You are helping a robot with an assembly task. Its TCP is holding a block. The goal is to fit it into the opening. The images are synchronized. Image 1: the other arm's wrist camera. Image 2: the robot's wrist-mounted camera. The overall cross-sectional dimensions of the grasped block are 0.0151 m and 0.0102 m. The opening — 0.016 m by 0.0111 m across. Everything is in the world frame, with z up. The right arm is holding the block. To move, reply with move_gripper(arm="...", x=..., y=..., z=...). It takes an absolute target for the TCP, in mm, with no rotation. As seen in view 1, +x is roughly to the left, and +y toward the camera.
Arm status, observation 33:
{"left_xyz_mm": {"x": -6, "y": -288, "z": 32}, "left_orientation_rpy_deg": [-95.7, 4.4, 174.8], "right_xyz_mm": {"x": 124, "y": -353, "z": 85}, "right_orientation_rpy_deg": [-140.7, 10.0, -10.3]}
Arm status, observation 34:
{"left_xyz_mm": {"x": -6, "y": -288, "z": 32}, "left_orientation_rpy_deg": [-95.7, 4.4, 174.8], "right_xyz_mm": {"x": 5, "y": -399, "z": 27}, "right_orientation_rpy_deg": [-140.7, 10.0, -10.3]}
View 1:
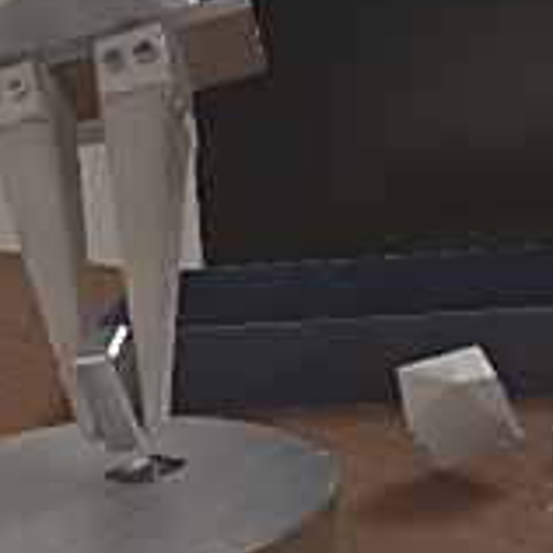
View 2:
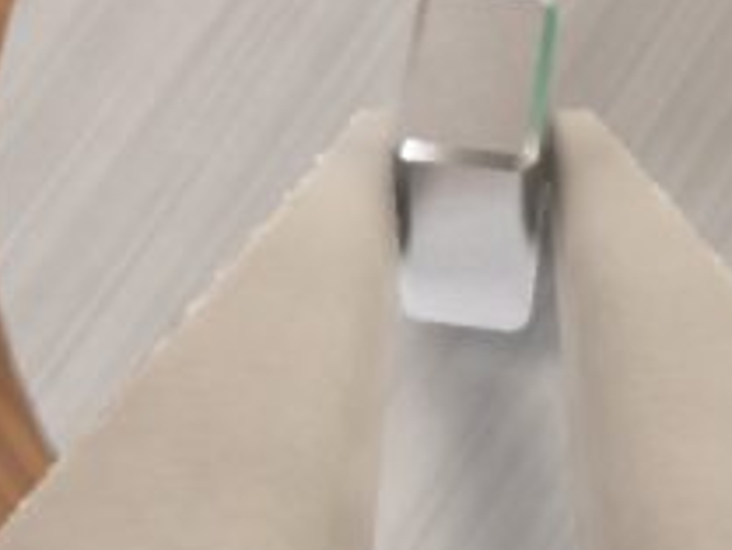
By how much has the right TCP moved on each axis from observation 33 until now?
{"x": -119, "y": -46, "z": -58}
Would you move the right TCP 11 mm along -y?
move_gripper(arm="right", x=5, y=-410, z=27)
